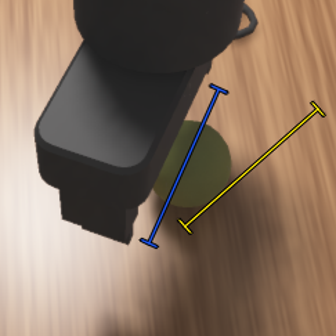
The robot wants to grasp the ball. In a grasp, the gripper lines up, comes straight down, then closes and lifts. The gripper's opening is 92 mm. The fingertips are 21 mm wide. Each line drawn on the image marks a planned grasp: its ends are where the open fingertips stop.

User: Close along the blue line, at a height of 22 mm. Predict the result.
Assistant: It's held firmly, and lifts cleanly.
